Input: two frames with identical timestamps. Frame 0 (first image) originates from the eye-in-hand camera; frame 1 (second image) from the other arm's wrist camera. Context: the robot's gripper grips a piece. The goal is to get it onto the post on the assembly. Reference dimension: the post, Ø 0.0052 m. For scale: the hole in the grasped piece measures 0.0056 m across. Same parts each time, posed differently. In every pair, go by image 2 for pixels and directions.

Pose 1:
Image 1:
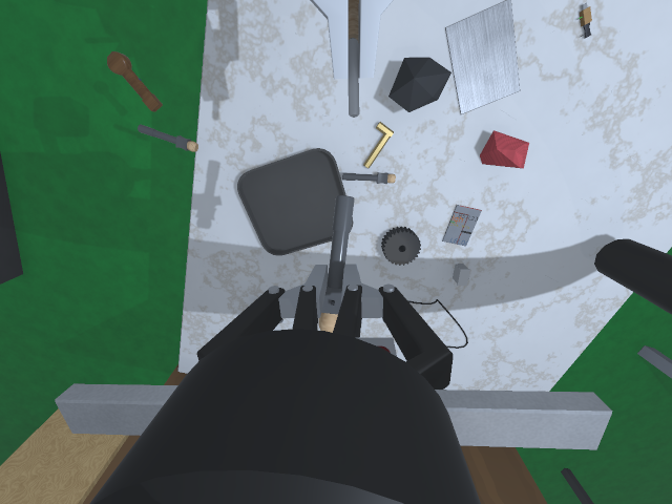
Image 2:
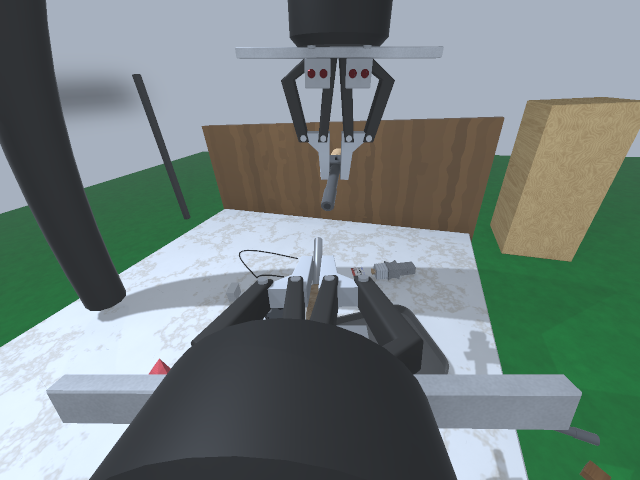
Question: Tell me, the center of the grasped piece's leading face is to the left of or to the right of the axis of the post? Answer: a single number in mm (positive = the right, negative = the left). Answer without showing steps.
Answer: +5.7

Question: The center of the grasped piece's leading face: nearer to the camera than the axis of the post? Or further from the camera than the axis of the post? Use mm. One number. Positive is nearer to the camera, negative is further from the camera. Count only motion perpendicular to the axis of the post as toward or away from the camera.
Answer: -7.2

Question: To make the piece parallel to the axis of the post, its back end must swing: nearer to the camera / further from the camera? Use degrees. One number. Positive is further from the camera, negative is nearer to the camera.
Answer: 0

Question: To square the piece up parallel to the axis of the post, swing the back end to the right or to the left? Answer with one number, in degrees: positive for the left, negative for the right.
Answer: +8
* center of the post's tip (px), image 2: [318, 238]
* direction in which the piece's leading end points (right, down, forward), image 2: [-0.16, 0.75, -0.64]

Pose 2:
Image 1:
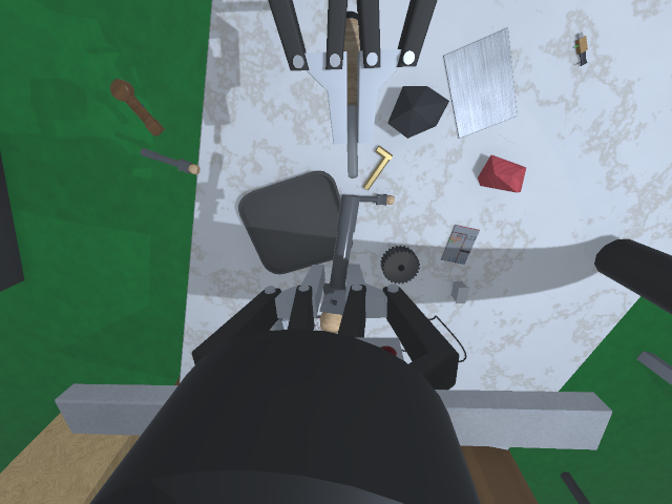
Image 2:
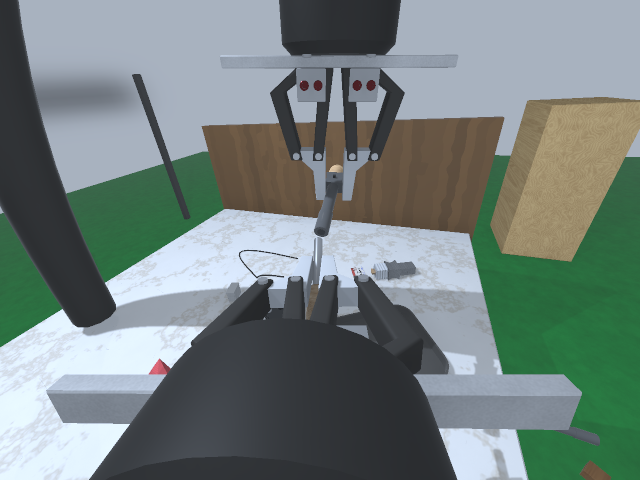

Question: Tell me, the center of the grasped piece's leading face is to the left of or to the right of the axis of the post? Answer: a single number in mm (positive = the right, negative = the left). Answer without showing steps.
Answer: +1.6

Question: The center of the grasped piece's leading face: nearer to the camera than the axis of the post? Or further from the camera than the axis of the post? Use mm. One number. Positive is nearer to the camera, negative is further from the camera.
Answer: -3.8

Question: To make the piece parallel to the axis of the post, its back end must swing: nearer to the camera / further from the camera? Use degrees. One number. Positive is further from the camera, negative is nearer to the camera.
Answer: -1

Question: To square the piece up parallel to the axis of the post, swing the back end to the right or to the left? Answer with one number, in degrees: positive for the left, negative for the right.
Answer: +10
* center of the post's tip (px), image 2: [318, 238]
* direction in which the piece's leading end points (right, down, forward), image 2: [-0.19, 0.74, -0.64]
